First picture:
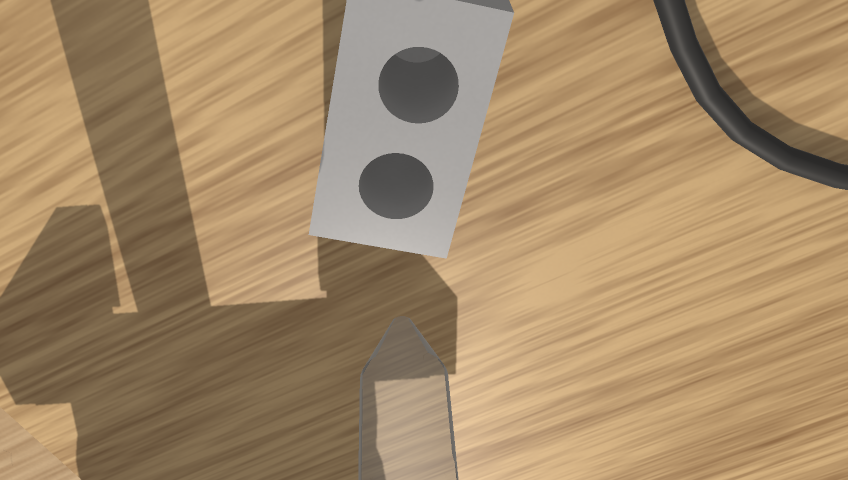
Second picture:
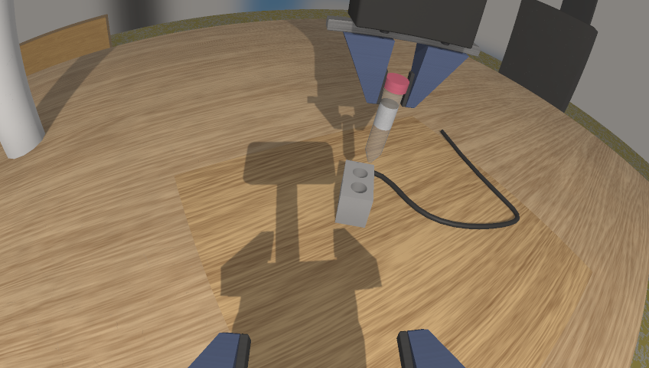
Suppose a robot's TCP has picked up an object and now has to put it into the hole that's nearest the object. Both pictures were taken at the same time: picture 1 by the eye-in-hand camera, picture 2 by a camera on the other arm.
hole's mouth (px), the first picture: (396, 186)
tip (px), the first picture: (401, 323)
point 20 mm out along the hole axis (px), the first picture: (394, 248)
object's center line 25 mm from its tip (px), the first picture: (408, 470)
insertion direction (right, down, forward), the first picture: [-0.02, -0.53, 0.85]
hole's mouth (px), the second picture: (358, 187)
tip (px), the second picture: (369, 161)
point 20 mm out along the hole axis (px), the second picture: (363, 167)
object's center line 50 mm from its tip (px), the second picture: (389, 103)
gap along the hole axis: 30.9 mm
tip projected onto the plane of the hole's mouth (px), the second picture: (361, 192)
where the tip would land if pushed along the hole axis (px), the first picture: (403, 216)

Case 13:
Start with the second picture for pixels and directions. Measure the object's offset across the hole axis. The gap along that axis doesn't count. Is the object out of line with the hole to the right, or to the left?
right

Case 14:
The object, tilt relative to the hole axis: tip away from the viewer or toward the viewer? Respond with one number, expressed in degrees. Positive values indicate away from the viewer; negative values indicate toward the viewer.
6

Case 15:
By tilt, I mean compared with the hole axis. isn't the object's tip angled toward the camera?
no

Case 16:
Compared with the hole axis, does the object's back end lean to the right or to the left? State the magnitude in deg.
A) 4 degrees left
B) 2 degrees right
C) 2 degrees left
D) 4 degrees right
D

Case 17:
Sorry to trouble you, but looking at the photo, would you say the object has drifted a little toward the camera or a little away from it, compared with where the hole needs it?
toward

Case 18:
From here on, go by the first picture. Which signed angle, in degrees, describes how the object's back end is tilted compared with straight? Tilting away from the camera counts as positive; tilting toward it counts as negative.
+7°

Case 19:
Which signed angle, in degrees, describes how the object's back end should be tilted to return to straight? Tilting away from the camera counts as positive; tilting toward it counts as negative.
-7°
